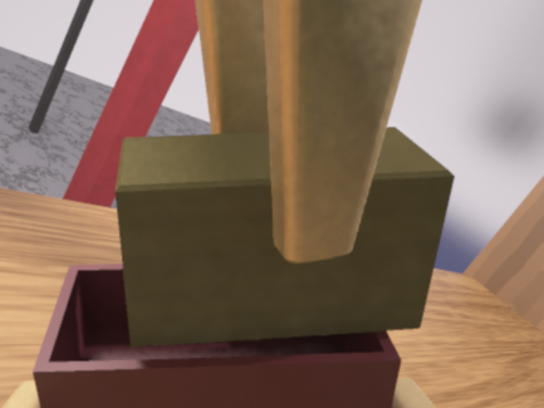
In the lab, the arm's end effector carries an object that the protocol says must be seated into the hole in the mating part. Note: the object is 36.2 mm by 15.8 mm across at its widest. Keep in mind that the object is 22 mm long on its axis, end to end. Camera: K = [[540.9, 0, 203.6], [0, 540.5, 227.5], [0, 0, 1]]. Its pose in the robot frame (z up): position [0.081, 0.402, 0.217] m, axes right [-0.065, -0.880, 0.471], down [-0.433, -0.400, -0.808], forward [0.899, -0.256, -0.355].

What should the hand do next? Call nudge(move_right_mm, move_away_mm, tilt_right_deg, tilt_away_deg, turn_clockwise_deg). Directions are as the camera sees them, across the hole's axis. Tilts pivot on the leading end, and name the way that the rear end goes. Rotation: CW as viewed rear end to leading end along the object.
nudge(-7.1, -1.1, 0, 0, 3)
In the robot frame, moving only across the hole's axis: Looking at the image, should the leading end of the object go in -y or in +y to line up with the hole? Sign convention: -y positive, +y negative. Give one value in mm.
-6
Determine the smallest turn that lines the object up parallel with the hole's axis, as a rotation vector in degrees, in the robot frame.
[0, 0, 0]
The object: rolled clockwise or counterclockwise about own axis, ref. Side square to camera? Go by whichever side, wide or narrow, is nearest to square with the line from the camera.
counterclockwise
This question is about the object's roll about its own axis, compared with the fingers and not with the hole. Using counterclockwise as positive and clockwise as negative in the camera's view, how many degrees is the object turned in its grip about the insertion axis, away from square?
-10°
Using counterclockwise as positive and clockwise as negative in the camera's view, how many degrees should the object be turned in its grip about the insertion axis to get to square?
+10°
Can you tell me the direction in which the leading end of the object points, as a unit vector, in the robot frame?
[0.05, -0.49, -0.87]
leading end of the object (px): (266, 302)
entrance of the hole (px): (213, 306)
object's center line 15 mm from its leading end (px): (271, 204)
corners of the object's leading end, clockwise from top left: (138, 279), (372, 266), (414, 329), (135, 347)
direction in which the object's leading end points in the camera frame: [0.01, 0.88, 0.48]
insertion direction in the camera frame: [0.01, 0.88, 0.48]
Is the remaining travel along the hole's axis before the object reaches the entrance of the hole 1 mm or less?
yes
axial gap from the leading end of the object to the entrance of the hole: 0 mm
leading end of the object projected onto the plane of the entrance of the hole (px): (266, 303)
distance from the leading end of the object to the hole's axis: 7 mm
